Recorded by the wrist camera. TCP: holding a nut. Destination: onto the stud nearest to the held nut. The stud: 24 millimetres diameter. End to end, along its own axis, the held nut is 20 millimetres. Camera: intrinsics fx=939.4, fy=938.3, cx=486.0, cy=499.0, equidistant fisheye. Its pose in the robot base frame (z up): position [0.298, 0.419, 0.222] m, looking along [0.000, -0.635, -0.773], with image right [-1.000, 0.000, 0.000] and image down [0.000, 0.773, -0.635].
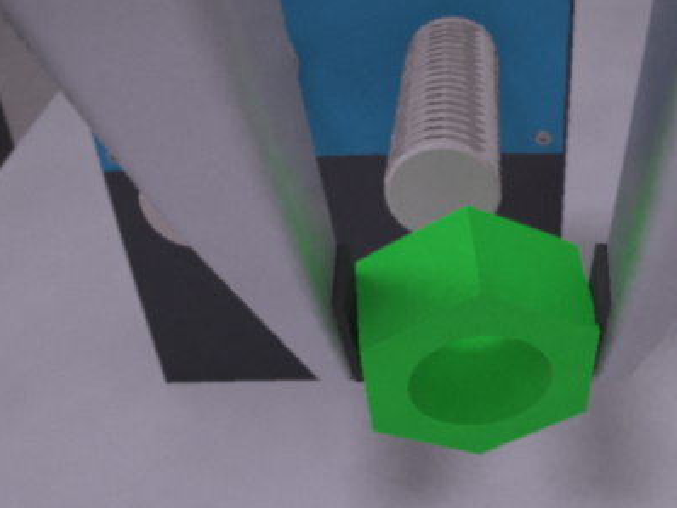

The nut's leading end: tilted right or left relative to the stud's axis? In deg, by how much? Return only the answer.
left, 7°
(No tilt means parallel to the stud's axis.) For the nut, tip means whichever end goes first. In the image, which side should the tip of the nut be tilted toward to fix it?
Right
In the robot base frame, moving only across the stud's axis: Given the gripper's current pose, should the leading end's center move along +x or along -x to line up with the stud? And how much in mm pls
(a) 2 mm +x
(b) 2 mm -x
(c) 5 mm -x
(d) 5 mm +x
d
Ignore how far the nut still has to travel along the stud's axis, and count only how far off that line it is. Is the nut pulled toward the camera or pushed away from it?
pushed
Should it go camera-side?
Yes.
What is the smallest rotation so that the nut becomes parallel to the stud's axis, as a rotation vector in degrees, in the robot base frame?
[9, 0, -7]
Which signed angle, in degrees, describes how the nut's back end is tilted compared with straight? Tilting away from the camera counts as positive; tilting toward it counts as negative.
+9°
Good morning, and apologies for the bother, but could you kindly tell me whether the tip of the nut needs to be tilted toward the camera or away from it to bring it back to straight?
Away
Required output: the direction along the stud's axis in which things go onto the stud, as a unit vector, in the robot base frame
[0.00, -1.00, 0.00]
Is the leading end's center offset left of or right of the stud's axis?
right
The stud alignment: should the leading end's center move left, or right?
left
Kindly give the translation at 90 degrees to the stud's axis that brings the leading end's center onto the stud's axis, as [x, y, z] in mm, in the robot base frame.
[5.4, 0.0, 4.3]
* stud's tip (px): (442, 194)
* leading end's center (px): (467, 294)
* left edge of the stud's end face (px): (388, 192)
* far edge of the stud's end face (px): (440, 238)
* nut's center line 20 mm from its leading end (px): (480, 381)
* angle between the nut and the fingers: 77°
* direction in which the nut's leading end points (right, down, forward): [-0.12, -0.86, 0.50]
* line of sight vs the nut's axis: 48°
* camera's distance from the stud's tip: 19.1 cm
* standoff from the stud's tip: 27 mm
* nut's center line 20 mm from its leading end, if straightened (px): (465, 369)
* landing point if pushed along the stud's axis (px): (469, 212)
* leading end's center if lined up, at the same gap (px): (436, 275)
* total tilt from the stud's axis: 12°
